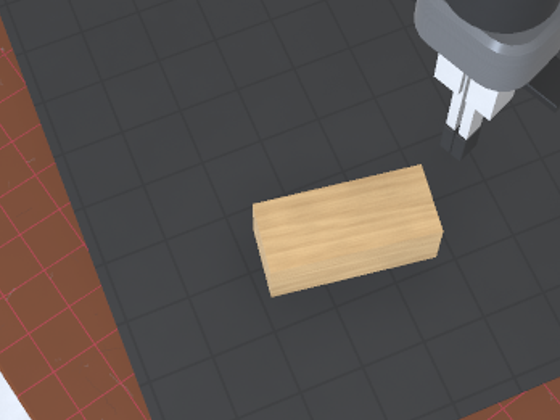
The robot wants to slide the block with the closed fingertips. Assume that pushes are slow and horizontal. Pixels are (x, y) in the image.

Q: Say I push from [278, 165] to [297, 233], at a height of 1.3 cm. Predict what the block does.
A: It slides, and turns counterclockwise by about 20° (seen from above).
